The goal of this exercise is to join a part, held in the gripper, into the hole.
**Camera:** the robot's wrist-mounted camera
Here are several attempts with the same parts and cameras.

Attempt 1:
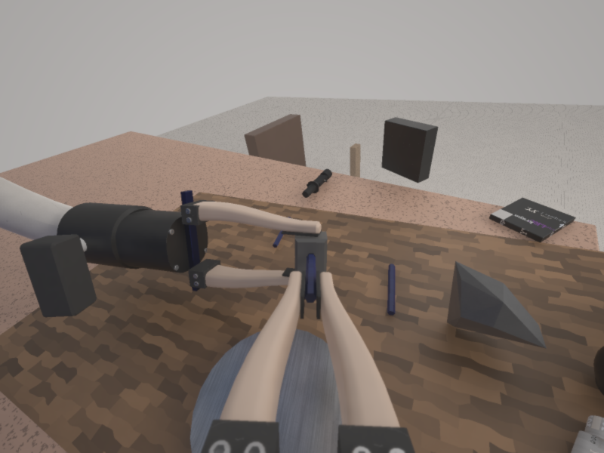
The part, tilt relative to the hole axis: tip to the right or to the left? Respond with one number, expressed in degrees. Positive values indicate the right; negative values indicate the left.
0
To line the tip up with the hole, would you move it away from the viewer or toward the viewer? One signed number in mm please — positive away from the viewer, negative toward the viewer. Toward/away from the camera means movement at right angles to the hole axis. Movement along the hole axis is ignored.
0
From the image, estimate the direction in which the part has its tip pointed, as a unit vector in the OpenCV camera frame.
[0.04, -0.27, 0.96]

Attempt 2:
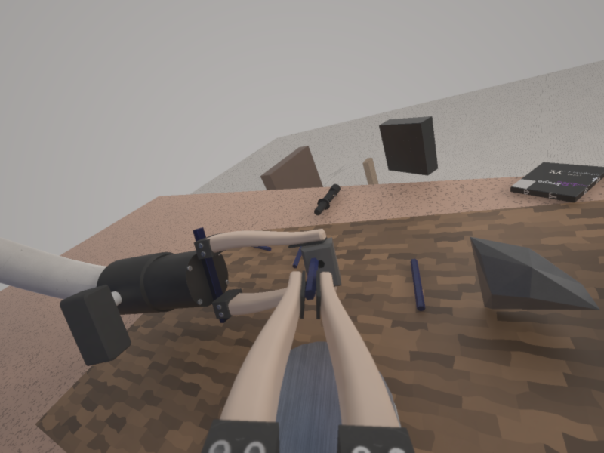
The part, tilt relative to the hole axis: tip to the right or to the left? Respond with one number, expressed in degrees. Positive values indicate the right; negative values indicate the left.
-1
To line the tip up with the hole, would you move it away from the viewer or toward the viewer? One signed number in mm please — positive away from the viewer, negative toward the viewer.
1
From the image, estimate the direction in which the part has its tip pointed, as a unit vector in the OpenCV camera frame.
[0.09, -0.18, 0.98]

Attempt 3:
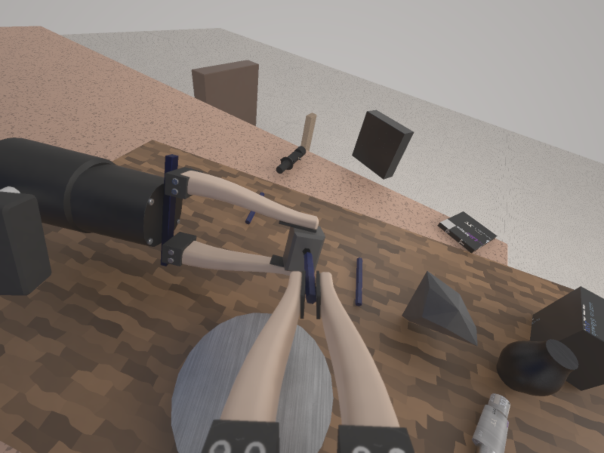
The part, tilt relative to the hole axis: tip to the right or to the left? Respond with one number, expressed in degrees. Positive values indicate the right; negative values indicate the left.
6
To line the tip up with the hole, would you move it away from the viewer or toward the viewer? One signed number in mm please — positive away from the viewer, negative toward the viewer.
-1
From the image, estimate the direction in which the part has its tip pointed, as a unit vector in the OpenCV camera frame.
[-0.01, -0.30, 0.95]

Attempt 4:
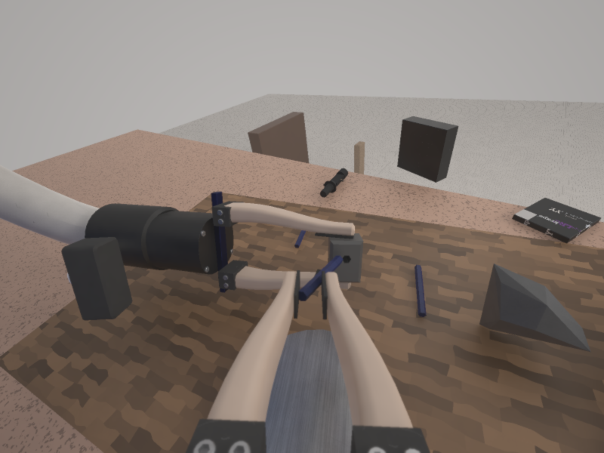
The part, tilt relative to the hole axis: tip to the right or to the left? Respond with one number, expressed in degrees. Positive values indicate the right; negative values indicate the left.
25
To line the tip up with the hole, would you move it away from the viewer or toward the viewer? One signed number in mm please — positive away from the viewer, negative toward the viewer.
3
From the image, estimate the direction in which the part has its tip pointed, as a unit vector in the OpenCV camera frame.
[0.47, -0.25, 0.84]
